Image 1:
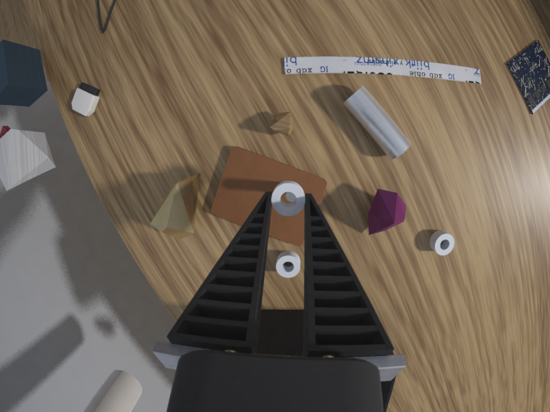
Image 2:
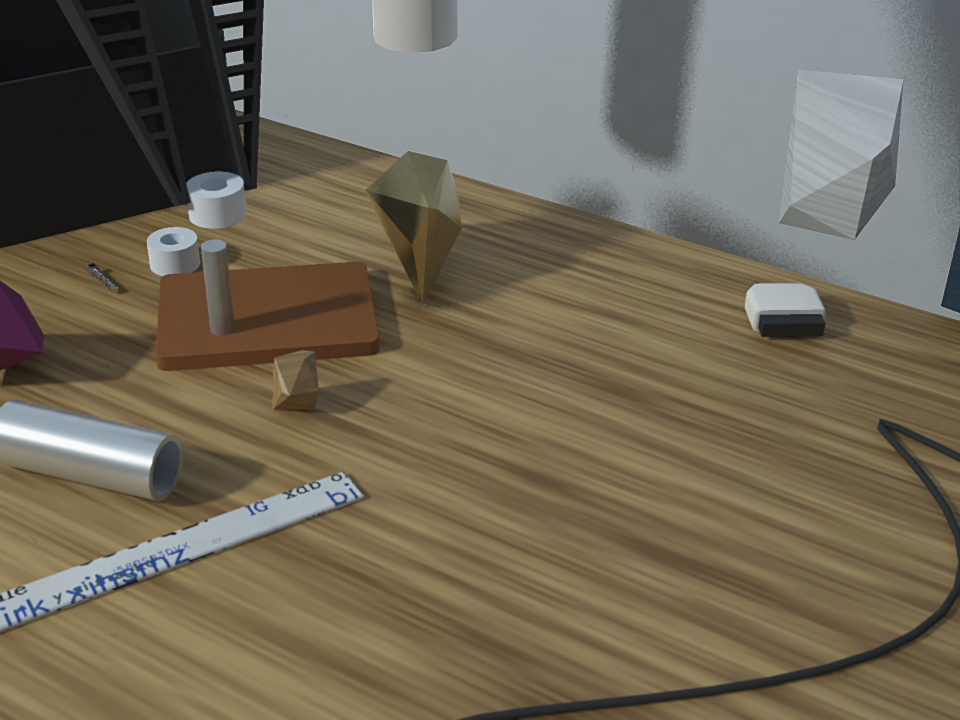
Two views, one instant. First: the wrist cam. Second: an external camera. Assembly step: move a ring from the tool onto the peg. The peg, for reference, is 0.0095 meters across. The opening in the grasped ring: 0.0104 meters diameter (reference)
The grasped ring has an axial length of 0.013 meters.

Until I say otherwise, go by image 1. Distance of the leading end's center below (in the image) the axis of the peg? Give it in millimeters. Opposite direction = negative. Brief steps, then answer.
Leading end at x=288, y=196, peg at x=292, y=195
Gap along the axis ≈ 13.1 mm
Pushed straight on, it lands at x=288, y=193
Its miss has a component of 2.1 px toward the top of the picture
Scale that way ≈ 1.37 px/mm
Offset = 2.1 / 1.37 = 1.5 mm
Final answer: -1.5

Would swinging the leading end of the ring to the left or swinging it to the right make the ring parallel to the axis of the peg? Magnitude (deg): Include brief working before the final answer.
Leading end at x=288, y=196
10 mm back along its center line: x=288, y=199
If it were straight, that would be at x=288, y=198
The difference has a component of 0.2 px to the right
At about 1.56 px/mm, that's 0.2 / 1.56 = 0.1 mm
Its tail end leans asin(0.1 / 10) = 1° that way, so its leading end points to the left
Final answer: Right, 1 degree

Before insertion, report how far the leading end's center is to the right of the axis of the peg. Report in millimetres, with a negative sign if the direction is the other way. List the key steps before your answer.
Leading end at x=288, y=196, peg at x=292, y=195
Gap along the axis ≈ 13.1 mm
Pushed straight on, it lands at x=288, y=193
Its miss has a component of 3.5 px to the left
Scale that way ≈ 1.39 px/mm
Offset = 3.5 / 1.39 = 2.5 mm
Final answer: -2.5

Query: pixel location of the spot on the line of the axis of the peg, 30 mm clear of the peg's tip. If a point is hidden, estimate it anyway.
x=291, y=203

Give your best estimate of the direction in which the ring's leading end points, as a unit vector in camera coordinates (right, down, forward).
[0.05, -0.20, 0.98]

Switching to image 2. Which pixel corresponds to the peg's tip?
x=213, y=245

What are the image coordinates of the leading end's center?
x=218, y=215

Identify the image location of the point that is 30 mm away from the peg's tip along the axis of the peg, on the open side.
x=205, y=174

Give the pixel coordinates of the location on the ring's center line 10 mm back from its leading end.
x=215, y=191

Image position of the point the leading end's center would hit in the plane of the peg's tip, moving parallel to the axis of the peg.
x=221, y=245

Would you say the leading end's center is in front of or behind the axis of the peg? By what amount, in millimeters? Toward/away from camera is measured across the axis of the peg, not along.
In front, 0.7 mm

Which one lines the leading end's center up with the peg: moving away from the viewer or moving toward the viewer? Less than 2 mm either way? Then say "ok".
ok
